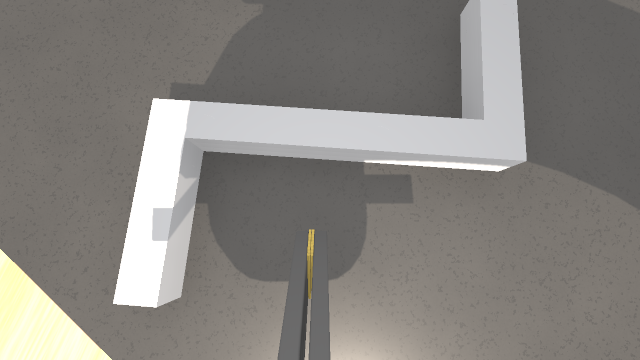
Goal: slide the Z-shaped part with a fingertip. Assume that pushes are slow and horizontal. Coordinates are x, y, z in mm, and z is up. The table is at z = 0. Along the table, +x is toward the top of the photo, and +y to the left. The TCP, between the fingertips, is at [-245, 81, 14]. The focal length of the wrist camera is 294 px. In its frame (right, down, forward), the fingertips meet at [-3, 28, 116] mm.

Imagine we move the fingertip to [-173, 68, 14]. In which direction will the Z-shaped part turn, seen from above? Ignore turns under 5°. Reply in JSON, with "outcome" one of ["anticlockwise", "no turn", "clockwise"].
{"outcome": "no turn"}
